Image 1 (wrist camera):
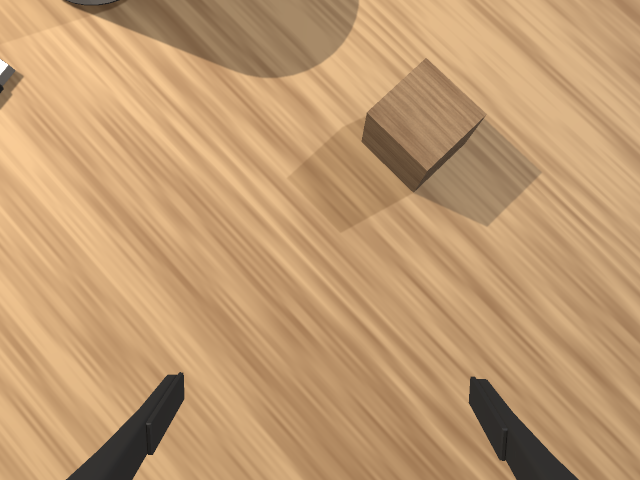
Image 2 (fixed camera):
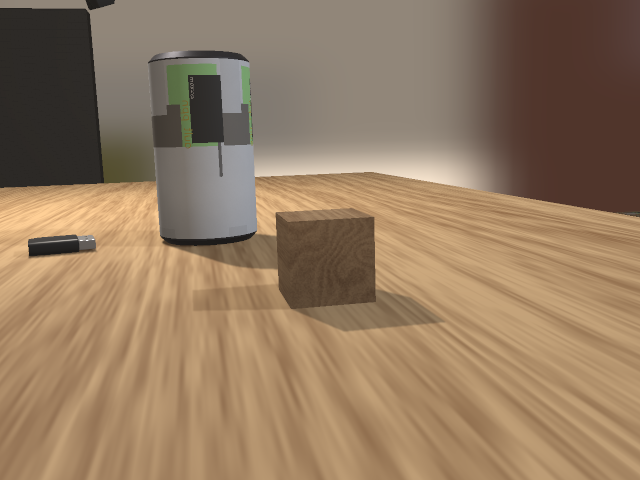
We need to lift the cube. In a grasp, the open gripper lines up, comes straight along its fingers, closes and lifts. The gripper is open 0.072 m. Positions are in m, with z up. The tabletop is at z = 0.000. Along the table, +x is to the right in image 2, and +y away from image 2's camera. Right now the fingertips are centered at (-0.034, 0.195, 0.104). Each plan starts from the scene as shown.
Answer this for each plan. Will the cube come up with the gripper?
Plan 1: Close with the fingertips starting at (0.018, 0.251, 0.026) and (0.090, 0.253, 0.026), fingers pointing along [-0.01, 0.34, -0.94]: Yes
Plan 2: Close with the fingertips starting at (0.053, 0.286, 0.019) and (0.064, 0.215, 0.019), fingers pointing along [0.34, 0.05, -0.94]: Yes
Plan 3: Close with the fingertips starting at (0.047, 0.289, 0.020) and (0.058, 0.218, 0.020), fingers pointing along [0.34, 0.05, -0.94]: Yes
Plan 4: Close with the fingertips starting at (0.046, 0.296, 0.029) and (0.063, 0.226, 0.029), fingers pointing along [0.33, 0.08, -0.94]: Yes
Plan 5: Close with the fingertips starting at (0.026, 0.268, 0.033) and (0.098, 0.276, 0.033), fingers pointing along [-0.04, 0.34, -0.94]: Yes
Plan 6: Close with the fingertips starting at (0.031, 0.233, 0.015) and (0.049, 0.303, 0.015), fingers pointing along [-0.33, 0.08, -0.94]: Yes
